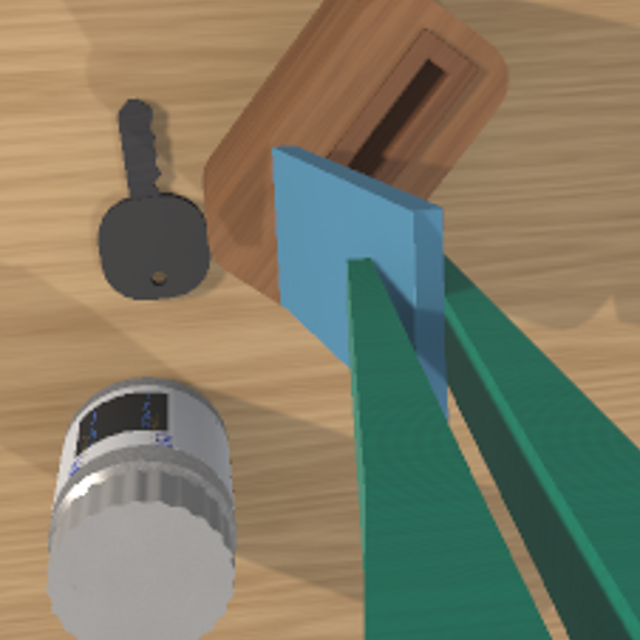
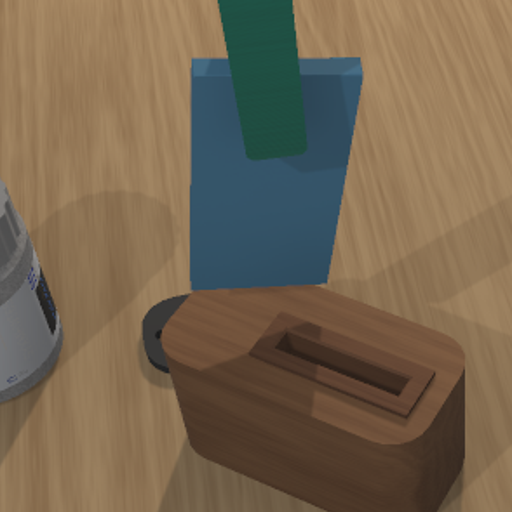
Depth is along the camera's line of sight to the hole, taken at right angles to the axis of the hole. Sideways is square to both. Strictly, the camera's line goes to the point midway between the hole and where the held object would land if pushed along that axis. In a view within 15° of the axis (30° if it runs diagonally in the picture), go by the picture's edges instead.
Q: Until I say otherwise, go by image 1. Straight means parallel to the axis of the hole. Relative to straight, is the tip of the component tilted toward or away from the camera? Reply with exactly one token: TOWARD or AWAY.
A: AWAY
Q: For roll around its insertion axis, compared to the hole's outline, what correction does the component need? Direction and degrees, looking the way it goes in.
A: Clockwise 37.4°
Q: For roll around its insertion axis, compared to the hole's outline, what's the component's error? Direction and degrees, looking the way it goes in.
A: Counterclockwise 37.4°
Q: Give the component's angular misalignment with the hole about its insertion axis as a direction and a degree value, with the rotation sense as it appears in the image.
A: anticlockwise 37.4 deg
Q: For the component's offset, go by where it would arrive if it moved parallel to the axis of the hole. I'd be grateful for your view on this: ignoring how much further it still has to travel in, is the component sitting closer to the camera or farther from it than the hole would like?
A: farther
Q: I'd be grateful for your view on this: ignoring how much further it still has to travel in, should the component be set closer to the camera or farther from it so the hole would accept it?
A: closer
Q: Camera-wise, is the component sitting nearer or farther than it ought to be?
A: farther
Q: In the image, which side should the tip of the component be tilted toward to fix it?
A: Right
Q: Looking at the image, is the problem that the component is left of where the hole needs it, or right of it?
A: It's left of it.
